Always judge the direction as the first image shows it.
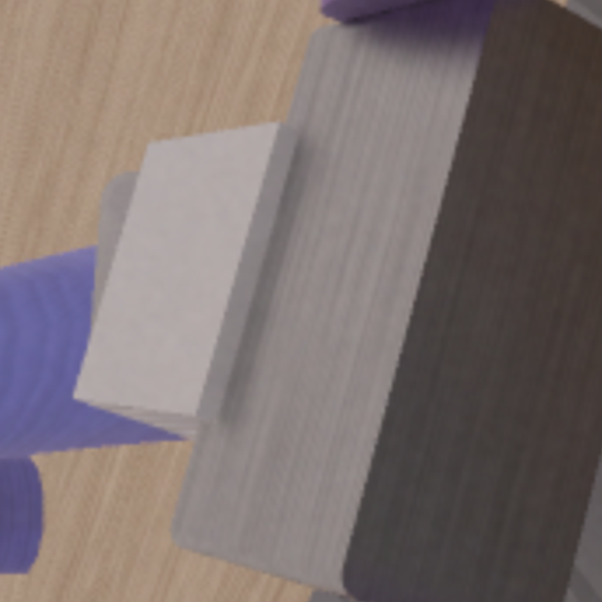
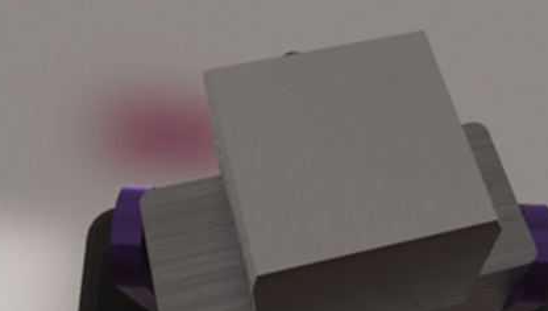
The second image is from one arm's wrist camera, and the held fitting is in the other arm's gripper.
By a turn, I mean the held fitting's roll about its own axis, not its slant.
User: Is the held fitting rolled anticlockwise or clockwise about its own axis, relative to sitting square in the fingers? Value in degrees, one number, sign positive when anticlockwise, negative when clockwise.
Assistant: -17
